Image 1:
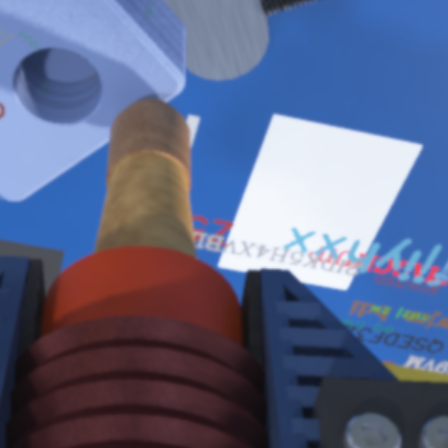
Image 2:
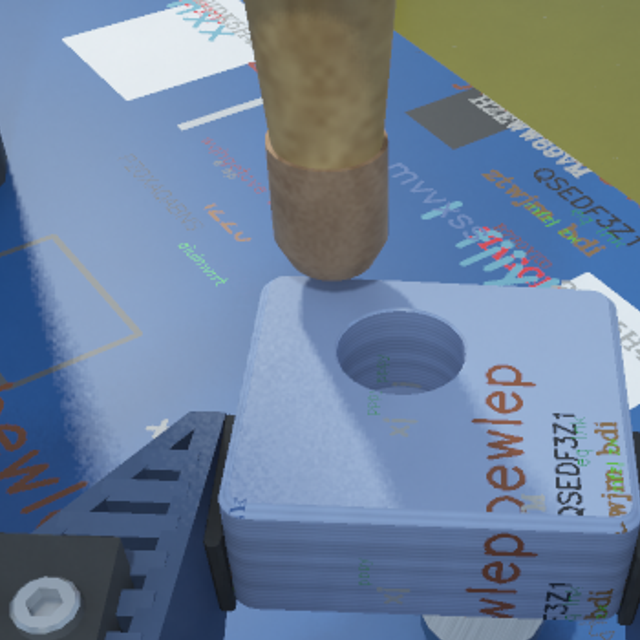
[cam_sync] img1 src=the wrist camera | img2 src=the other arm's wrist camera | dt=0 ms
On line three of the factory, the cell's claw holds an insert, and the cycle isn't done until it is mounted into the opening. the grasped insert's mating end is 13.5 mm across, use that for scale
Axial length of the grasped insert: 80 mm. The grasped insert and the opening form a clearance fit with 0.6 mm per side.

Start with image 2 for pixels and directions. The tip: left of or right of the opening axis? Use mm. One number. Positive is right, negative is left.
-8
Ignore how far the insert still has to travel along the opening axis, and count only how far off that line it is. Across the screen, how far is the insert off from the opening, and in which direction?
8 mm to the left
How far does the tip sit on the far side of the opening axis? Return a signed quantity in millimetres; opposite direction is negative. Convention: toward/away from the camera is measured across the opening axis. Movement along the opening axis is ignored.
14
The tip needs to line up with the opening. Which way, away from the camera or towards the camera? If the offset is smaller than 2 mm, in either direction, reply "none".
towards
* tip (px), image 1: x=150, y=123
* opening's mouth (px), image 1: x=58, y=88
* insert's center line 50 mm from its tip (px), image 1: x=141, y=354
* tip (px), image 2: x=332, y=255
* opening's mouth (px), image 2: x=401, y=349
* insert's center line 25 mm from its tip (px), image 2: x=322, y=52
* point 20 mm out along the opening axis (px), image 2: x=402, y=196
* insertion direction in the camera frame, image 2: [-0.06, 0.66, 0.75]
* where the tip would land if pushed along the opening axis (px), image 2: x=333, y=274
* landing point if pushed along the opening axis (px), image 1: x=151, y=113
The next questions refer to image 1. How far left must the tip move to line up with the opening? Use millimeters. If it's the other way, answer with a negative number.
16
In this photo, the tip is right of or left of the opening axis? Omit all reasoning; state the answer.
right
